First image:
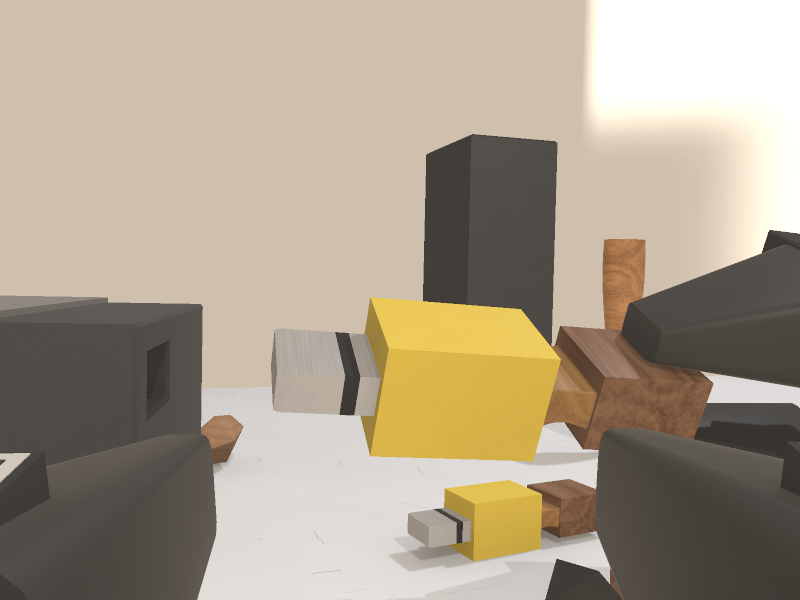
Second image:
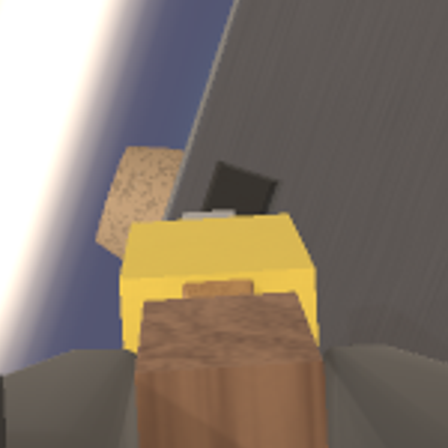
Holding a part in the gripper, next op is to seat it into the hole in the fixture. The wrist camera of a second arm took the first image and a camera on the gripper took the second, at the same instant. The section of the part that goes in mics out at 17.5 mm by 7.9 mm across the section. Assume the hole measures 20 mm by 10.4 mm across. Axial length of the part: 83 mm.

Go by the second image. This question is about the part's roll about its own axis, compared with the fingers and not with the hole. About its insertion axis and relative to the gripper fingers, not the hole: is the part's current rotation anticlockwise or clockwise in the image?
anticlockwise
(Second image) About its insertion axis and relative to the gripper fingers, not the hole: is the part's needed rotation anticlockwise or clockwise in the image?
clockwise
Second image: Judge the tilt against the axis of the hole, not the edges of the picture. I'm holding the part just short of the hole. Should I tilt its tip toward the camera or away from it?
Toward the camera.
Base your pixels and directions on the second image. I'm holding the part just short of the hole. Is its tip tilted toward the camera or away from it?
Away from the camera.
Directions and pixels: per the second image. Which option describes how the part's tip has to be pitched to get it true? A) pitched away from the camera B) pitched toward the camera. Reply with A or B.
B
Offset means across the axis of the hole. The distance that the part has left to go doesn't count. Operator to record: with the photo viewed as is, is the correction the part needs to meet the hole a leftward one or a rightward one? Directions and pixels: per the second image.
Rightward
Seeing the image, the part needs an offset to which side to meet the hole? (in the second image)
The right
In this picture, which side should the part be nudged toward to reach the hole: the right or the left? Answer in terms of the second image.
It should be nudged toward the right.
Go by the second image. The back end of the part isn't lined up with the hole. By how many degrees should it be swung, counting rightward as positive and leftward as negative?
-4°
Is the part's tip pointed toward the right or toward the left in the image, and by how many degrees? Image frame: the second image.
Toward the left, 4°
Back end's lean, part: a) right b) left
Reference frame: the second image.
a
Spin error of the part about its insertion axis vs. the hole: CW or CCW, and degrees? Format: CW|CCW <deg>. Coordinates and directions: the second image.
CCW 21
